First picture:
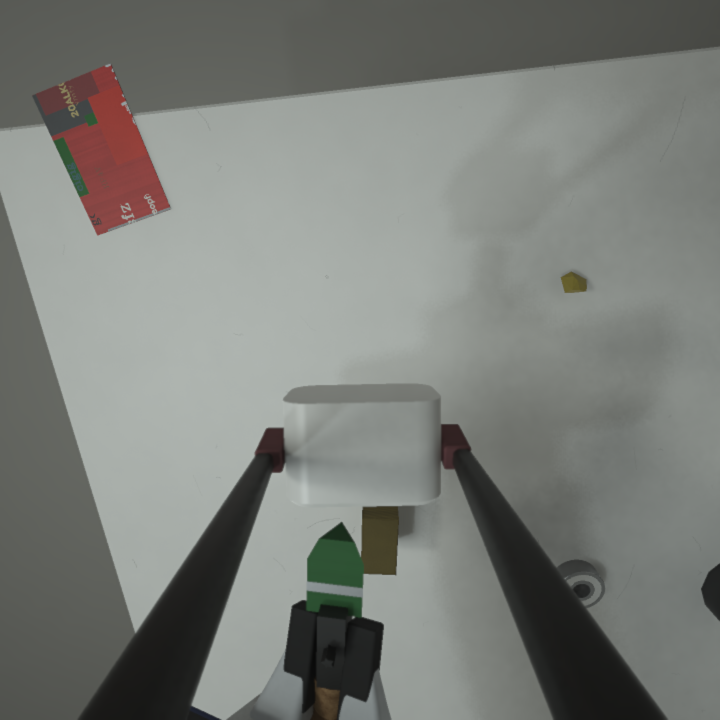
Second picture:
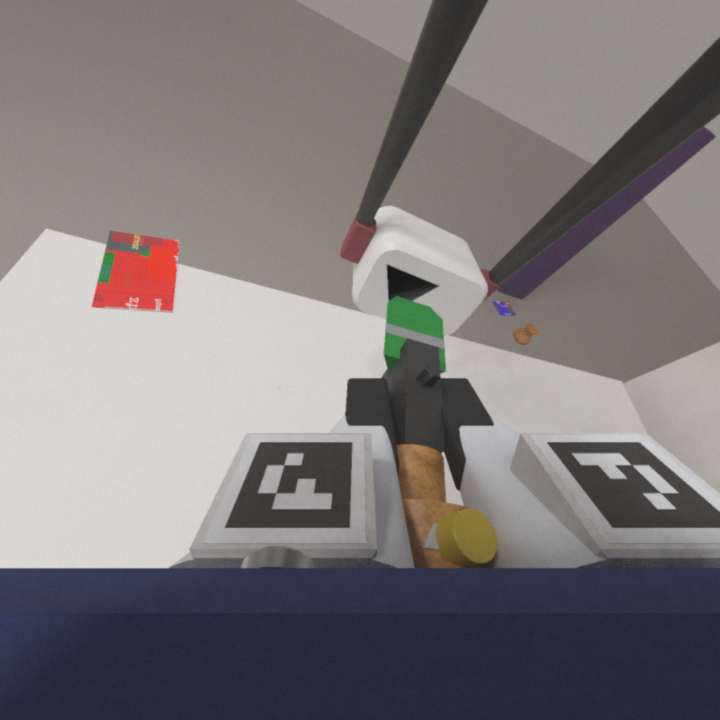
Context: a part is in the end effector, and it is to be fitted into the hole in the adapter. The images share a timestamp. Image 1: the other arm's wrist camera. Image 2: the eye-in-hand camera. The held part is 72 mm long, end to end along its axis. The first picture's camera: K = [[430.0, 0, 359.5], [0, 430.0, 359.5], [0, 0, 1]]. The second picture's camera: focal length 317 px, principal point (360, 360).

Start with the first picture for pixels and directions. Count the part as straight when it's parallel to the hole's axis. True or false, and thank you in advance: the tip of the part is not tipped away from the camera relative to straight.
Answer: True
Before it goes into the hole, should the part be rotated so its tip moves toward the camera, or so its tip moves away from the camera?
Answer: It should be rotated so its tip moves away from the camera.
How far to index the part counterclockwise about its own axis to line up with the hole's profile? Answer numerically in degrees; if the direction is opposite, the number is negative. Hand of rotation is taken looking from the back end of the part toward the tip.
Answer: -6.8
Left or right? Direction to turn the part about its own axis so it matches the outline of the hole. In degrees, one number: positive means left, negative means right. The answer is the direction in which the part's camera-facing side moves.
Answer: -6.8
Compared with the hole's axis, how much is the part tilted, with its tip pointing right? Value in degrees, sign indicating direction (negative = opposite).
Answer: 2.8
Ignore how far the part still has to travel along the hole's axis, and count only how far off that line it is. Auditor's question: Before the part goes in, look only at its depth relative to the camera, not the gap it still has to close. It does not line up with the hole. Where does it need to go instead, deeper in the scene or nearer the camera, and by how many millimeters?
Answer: Deeper in the scene, 1.5 mm
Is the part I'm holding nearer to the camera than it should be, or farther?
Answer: It's nearer than it should be.
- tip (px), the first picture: (338, 533)
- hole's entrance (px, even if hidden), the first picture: (341, 489)
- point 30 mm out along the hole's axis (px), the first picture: (343, 584)
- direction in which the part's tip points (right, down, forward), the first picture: [0.04, -0.97, -0.25]
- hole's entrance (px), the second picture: (405, 289)
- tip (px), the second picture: (408, 308)
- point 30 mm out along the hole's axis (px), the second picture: (415, 353)
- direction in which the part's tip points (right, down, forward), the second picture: [0.11, -0.79, 0.60]
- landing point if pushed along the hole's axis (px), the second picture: (404, 284)
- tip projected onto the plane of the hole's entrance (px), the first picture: (337, 491)
